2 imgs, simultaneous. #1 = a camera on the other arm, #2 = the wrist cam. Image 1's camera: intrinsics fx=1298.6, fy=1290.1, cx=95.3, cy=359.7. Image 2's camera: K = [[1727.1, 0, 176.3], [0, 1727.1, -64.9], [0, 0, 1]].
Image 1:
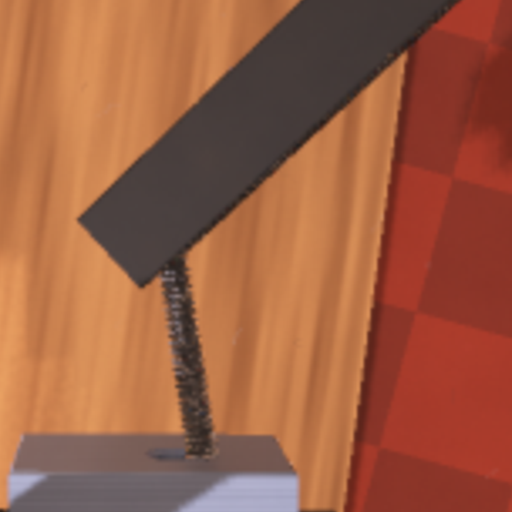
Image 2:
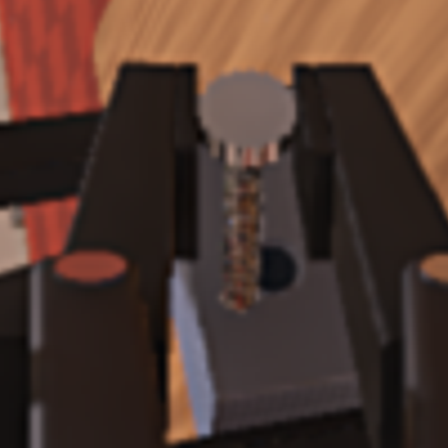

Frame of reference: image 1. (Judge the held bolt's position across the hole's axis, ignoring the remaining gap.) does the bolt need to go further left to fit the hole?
yes

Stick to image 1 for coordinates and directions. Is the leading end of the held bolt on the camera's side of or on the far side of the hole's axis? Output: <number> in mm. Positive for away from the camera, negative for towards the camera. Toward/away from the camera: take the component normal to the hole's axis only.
-4

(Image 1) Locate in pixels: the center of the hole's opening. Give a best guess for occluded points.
(174,454)

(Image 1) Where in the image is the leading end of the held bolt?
(202,456)

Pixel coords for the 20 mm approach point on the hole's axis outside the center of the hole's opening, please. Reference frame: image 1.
(176,290)

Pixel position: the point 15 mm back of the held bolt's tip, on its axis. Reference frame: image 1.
(183,332)

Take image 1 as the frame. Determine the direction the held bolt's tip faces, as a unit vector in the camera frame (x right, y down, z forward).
[0.16, 0.98, 0.15]

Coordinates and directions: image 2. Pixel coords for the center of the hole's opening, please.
(272,266)

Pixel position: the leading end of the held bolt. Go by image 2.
(239,296)

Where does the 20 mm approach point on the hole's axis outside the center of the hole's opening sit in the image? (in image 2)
(287,183)

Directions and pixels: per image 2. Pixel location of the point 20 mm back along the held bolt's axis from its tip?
(244,187)

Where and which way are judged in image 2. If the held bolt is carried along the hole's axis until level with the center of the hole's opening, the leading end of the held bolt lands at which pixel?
(239,299)

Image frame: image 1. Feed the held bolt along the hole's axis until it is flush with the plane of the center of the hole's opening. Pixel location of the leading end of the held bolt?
(202,462)
